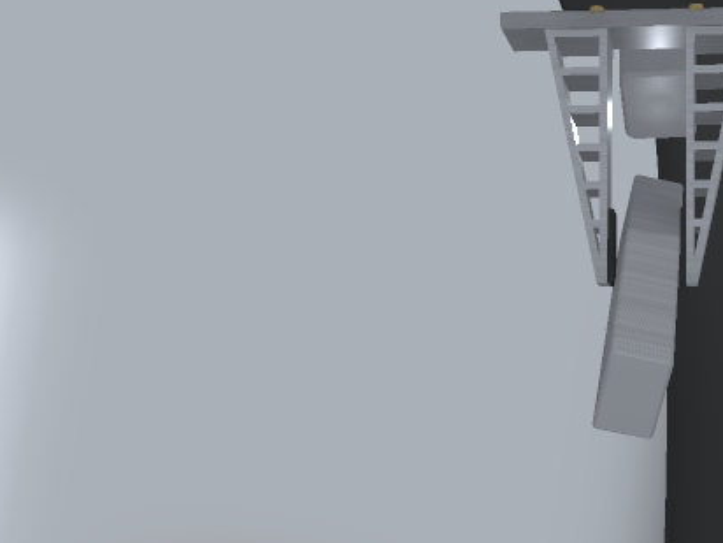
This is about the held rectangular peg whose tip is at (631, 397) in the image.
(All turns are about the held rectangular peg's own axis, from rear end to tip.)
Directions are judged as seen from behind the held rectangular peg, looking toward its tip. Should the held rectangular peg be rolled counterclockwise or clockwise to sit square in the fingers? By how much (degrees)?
14° clockwise
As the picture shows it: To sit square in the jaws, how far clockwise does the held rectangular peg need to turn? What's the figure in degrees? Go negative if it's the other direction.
-14
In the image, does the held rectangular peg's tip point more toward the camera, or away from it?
toward
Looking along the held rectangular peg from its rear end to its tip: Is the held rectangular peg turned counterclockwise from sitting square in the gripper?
yes
